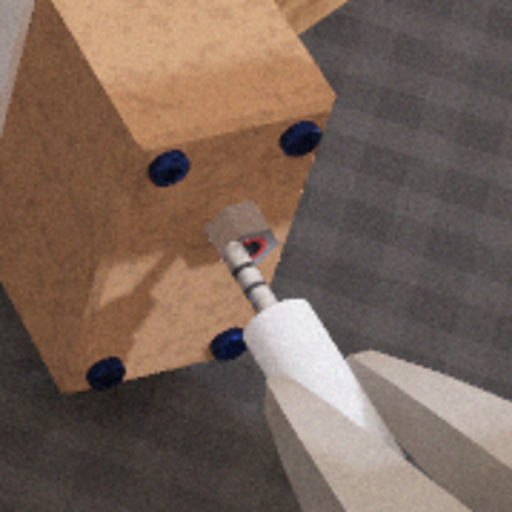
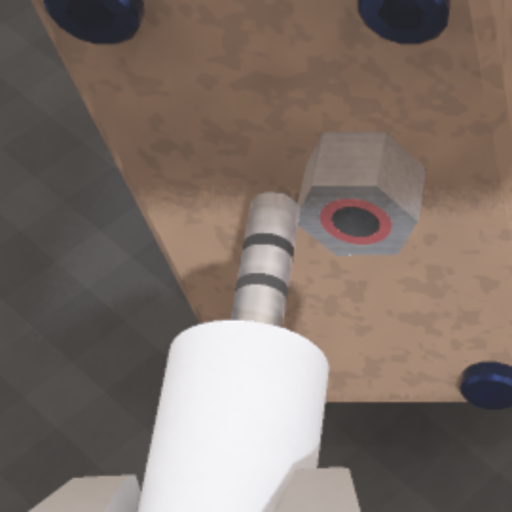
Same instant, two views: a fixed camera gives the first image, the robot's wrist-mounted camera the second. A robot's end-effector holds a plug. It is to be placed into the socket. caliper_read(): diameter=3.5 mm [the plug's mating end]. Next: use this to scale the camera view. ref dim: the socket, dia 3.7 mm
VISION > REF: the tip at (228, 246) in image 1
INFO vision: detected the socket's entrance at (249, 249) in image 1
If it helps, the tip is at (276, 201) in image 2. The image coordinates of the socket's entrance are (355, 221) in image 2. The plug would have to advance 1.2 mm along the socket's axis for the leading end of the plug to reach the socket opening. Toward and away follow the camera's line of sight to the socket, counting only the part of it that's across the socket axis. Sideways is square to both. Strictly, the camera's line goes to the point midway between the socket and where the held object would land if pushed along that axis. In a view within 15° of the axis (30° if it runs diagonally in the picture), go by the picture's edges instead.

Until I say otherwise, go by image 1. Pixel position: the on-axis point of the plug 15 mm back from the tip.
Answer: (279, 327)
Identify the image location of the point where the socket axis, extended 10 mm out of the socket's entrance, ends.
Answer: (281, 302)
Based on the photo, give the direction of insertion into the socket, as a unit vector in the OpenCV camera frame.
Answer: [-0.30, -0.69, 0.66]
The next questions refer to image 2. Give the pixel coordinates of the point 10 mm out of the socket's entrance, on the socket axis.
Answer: (336, 327)
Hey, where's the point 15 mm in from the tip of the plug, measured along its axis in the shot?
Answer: (248, 375)
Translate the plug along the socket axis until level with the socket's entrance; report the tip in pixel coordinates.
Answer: (279, 189)
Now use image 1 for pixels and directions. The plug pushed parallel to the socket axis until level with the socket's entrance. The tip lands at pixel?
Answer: (225, 240)
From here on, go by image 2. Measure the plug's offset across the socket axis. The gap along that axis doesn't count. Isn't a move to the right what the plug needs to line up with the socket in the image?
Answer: Yes
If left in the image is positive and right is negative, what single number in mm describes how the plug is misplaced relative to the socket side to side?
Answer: +5.9 mm
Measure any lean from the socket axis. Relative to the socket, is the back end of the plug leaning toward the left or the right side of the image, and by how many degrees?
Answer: Toward the right side, 3 degrees
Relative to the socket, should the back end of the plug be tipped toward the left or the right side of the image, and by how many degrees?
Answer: Toward the left side, 3 degrees
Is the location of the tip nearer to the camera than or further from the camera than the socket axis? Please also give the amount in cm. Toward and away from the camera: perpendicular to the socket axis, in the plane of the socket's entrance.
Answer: nearer, 0.18 cm
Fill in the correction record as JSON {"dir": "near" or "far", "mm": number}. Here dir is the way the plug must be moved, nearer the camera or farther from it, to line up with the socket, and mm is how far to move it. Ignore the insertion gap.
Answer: {"dir": "far", "mm": 1.8}
